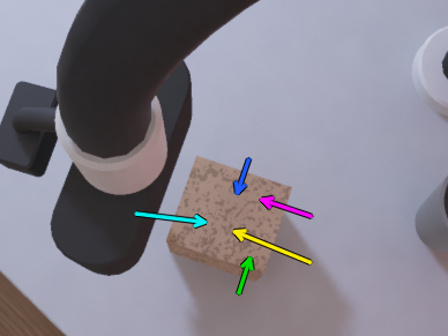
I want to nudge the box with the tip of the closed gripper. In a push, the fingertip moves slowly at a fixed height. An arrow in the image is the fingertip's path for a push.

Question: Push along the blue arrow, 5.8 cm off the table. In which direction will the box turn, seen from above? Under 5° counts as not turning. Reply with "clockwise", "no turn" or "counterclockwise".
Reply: no turn
